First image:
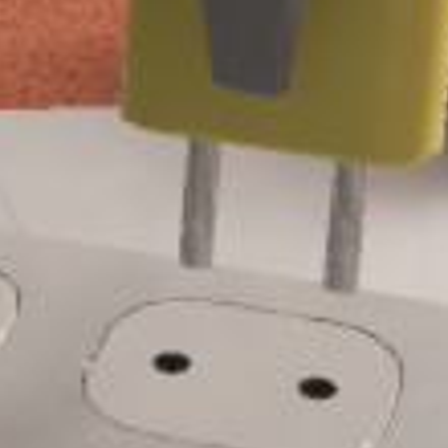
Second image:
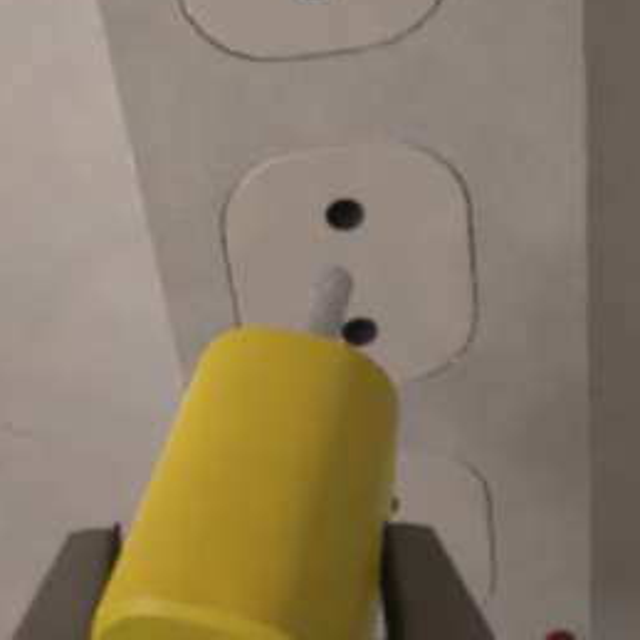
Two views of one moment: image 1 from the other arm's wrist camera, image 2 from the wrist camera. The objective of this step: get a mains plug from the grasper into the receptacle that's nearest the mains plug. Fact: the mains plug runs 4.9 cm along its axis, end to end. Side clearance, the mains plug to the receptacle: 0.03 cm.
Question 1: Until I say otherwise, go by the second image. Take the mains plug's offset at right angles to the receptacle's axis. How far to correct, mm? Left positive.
-3.2 mm
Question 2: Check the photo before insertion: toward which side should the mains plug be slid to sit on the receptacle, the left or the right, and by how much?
The right, 3.2 mm
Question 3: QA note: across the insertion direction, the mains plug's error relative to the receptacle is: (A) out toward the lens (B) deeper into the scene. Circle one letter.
A
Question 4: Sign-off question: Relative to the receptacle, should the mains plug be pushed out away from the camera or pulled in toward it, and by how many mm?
Out away from the camera, 1.4 mm
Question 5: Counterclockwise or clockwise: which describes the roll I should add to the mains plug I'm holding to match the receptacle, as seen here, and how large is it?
Counterclockwise, 8°.
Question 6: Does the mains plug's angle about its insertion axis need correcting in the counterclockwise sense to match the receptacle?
Yes.
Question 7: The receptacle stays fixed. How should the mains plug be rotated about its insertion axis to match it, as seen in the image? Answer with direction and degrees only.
counterclockwise 8 degrees
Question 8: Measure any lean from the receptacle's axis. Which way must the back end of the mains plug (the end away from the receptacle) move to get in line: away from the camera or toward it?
Toward it
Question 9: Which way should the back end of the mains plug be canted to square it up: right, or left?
It should be canted right.
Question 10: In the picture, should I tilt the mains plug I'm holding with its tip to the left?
Yes
